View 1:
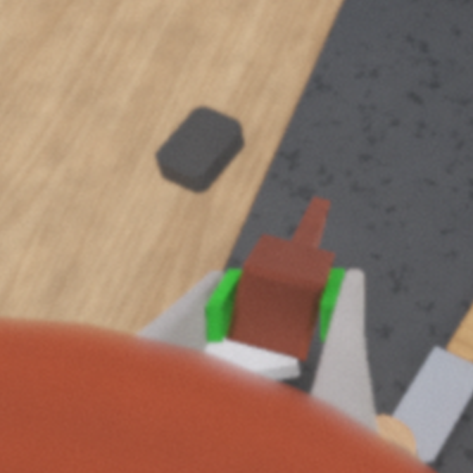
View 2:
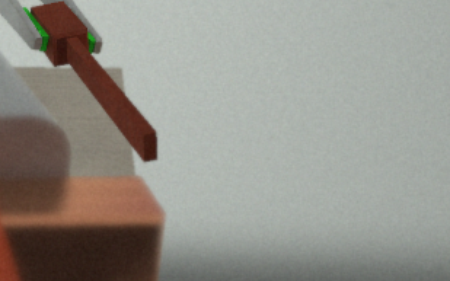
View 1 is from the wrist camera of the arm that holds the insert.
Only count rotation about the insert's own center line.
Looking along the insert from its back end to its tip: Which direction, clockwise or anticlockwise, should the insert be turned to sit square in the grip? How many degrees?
Anticlockwise, 15.9°
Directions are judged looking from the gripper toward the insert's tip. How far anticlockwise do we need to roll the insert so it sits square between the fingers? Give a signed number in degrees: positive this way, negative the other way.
+15.9
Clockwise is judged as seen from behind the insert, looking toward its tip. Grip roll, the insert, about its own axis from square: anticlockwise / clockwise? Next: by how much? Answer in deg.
Clockwise, 15.9°
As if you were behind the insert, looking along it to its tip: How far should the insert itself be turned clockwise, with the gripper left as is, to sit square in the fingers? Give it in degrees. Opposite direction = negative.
-15.9
